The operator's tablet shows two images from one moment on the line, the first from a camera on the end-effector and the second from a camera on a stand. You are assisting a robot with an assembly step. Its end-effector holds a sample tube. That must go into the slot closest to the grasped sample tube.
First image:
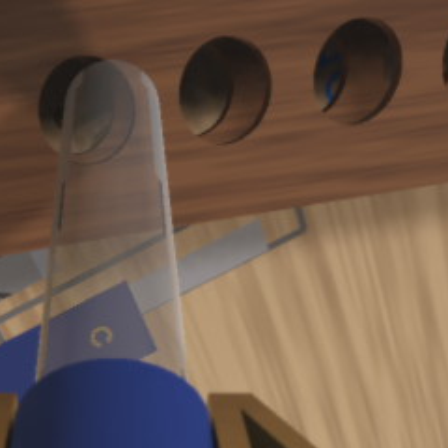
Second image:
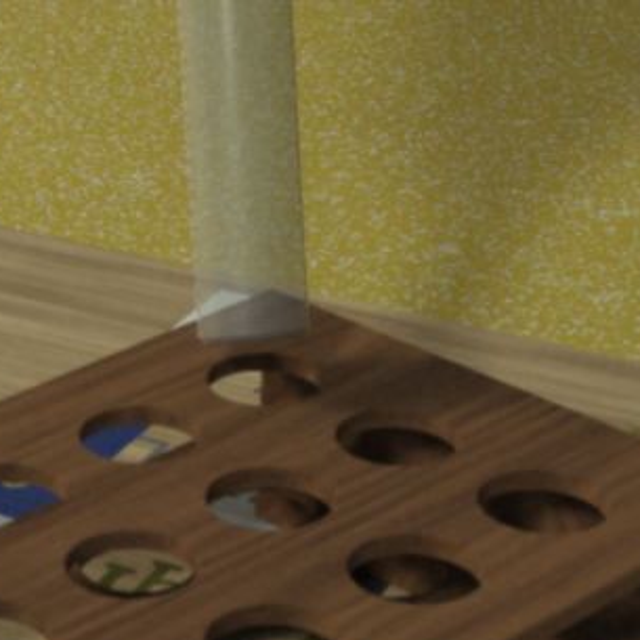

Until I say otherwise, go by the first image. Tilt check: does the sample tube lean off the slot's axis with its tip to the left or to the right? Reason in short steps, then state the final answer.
Tip at (112, 108)
50 mm back along its center line: (112, 320)
If it were straight, that would be at (214, 125)
The difference has a component of 85.3 px to the left
At about 10.28 px/mm, that's 85.3 / 10.28 = 8.3 mm
Its back end leans asin(8.3 / 50) = 10° that way, so its tip points to the right
=> Right

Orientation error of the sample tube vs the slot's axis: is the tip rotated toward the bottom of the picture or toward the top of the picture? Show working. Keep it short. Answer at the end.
Tip at (112, 108)
50 mm back along its center line: (112, 320)
If it were straight, that would be at (214, 125)
The difference has a component of 198.6 px toward the bottom of the picture
At about 10.92 px/mm, that's 198.6 / 10.92 = 18.2 mm
Its back end leans asin(18.2 / 50) = 21° that way, so its tip points toward the top of the picture
=> Up

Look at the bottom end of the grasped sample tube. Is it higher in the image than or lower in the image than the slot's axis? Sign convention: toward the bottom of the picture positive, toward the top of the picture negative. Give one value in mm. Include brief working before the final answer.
Tip at (112, 108), slot at (87, 111)
Gap along the axis ≈ 6.5 mm
Pushed straight in, it lands at (104, 107)
Its miss has a component of 4.1 px toward the top of the picture
Scale that way ≈ 7.03 px/mm
Offset = 4.1 / 7.03 = 0.6 mm
=> -0.6
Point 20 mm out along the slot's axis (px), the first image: (109, 116)
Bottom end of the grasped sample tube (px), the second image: (254, 340)
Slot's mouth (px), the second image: (265, 378)
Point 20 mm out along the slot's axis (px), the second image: (273, 235)
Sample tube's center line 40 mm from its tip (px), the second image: (235, 20)
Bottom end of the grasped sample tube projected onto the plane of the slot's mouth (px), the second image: (252, 385)
